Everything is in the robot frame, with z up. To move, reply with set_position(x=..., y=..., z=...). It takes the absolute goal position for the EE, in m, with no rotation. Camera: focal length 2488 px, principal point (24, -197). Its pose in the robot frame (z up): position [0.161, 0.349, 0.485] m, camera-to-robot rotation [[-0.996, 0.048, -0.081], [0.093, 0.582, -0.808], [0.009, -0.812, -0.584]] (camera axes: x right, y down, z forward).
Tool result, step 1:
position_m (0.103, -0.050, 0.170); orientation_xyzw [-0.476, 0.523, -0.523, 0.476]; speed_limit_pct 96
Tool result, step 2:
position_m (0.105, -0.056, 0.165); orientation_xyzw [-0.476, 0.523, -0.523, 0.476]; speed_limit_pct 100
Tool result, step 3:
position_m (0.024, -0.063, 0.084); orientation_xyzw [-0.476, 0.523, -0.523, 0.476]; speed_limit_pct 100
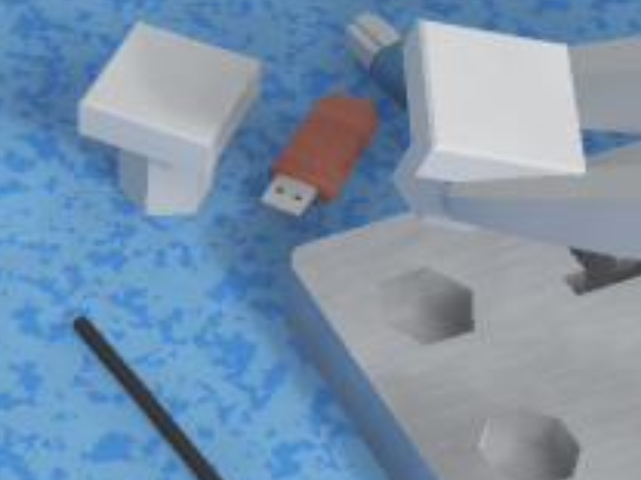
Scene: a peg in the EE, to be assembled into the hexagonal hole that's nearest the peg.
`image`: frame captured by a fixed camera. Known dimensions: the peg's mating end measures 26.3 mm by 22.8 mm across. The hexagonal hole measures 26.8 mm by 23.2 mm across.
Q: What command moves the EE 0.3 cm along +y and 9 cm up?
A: set_position(x=0.024, y=-0.060, z=0.174)
